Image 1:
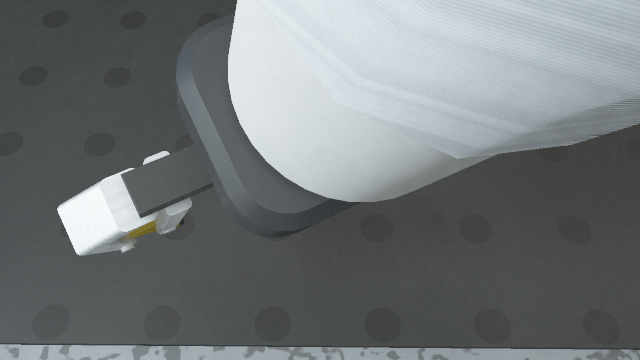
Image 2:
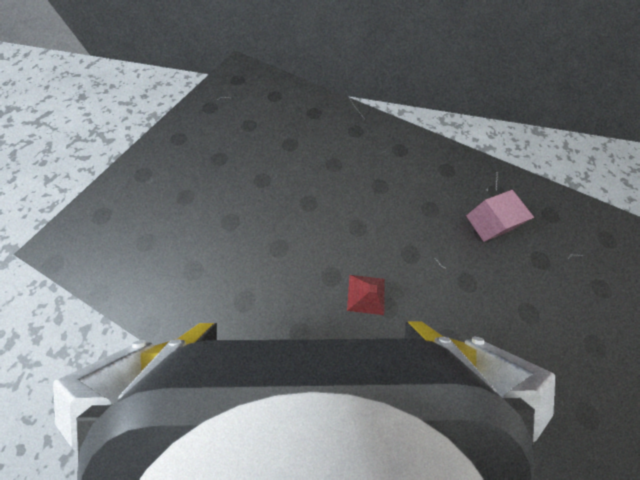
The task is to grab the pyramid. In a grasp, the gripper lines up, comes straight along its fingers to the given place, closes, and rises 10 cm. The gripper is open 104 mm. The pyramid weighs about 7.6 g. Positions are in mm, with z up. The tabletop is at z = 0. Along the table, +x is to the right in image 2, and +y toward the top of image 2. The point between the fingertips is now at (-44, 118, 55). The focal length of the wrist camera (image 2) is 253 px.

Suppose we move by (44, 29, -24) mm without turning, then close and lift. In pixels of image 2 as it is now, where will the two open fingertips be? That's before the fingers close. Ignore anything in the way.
(300, 291) and (449, 290)

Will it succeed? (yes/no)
no
